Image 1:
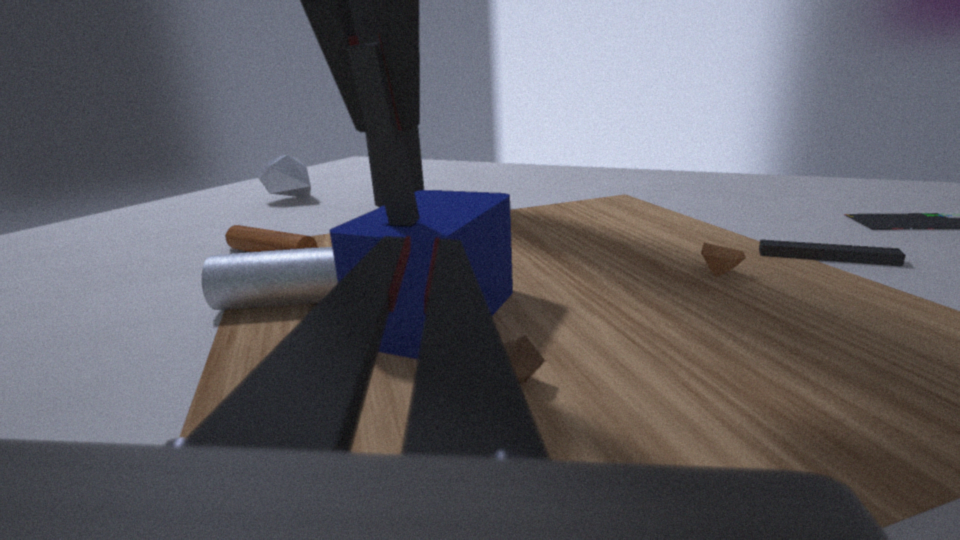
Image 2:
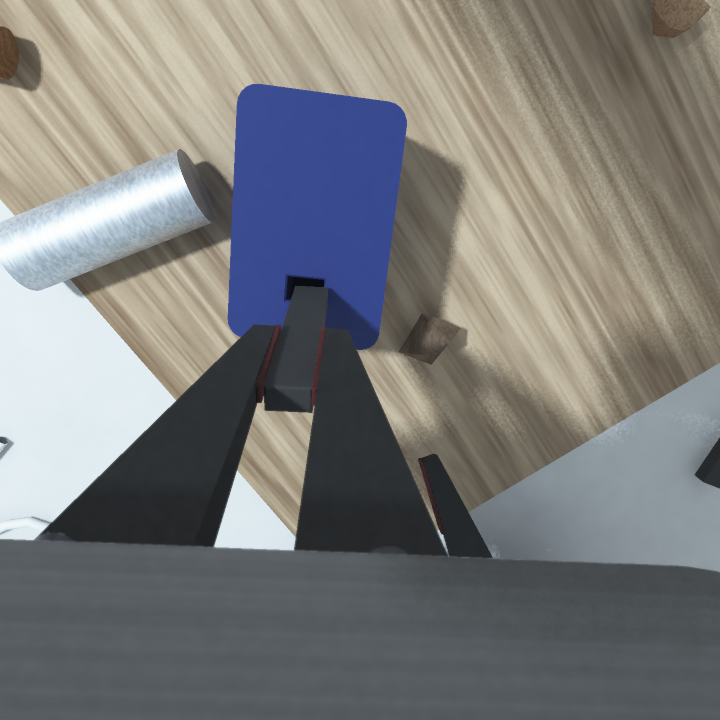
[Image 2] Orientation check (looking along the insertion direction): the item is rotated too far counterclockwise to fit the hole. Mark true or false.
True
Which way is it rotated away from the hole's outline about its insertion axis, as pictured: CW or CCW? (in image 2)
CCW
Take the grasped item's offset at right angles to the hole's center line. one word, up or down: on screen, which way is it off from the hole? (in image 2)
down
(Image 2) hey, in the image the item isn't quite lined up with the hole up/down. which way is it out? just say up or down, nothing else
down
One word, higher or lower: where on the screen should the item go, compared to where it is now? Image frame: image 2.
higher
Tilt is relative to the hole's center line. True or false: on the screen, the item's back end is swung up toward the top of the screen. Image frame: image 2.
False
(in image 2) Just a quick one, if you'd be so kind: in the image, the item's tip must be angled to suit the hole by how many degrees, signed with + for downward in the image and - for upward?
+9°
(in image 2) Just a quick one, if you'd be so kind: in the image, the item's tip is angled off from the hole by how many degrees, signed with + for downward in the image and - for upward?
-9°
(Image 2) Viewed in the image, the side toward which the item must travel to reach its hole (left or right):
Left
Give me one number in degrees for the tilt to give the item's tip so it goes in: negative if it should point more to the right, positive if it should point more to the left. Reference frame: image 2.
+2°
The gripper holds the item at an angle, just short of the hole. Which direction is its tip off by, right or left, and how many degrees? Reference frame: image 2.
Right, 2 degrees
